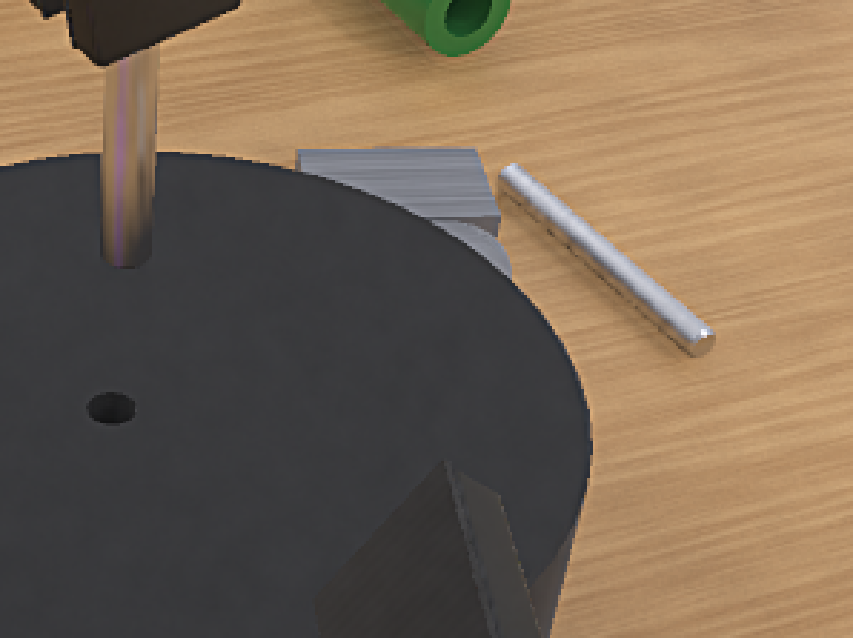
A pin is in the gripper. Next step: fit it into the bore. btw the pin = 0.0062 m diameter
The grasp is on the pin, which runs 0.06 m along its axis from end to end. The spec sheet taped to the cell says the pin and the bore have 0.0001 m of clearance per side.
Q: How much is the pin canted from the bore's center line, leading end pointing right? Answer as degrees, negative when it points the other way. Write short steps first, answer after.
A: Leading end at (125, 257)
20 mm back along its center line: (130, 113)
If it were straight, that would be at (130, 113)
The difference has a component of 0.0 px left
At about 8.84 px/mm, that's 0.0 / 8.84 = 0.0 mm
Its upper end leans asin(0.0 / 20) = 0° that way
Final answer: 0

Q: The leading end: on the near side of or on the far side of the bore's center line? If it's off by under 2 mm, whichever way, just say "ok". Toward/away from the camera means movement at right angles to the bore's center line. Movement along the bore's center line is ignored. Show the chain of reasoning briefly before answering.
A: Leading end at (125, 257), bore at (111, 408)
Gap along the axis ≈ 23.4 mm
Pushed straight in, it lands at (120, 405)
Its miss has a component of 3.0 px to the far side
Scale that way ≈ 5.04 px/mm
Offset = 3.0 / 5.04 = 0.6 mm
Final answer: ok
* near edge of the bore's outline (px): (111, 424)
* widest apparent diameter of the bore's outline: 50 px
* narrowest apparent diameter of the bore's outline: 32 px
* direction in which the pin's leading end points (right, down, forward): [-0.03, 0.76, 0.65]
